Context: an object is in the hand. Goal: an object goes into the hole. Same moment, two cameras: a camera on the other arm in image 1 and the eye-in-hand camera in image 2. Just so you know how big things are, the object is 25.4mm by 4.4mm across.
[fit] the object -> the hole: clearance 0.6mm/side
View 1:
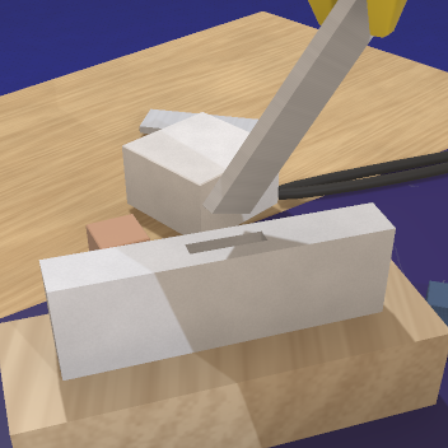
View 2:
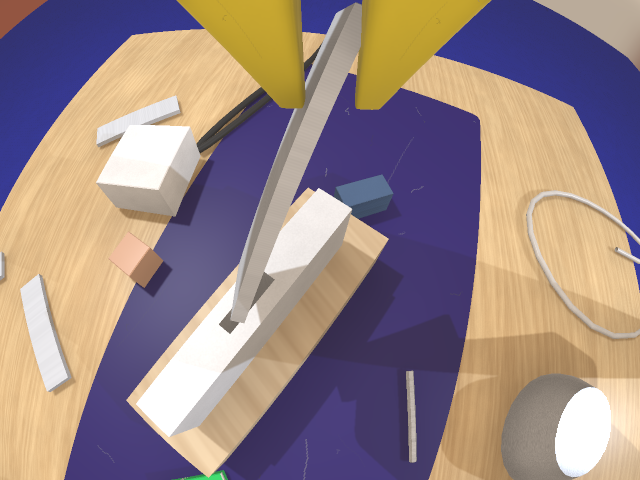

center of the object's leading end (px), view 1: [226, 209]
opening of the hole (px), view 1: [226, 242]
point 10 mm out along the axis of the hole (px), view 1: [226, 216]
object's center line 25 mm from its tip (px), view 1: [270, 145]
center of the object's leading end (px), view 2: [240, 292]
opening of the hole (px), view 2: [246, 302]
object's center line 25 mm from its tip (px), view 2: [260, 234]
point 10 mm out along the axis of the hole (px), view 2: [242, 294]
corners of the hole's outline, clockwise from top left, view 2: [263, 271], [274, 279], [230, 334], [218, 324]
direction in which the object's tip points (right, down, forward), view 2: [-0.39, 0.77, 0.50]
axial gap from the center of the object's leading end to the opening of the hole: 12.5 mm
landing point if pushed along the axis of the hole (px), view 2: [246, 301]
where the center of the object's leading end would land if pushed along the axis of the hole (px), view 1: [226, 242]
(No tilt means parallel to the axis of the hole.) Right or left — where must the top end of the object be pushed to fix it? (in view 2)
It must be pushed to the left.
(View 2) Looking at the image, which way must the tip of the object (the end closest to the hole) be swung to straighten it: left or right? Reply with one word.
right
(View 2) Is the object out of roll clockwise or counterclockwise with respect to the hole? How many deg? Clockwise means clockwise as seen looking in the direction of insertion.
34° counterclockwise
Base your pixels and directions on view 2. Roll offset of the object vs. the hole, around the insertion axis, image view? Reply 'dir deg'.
ccw 34
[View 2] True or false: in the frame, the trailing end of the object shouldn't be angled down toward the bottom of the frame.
False
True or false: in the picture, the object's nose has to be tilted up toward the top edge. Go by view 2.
True
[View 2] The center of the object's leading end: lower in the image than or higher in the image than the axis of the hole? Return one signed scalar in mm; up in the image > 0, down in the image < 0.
0.0
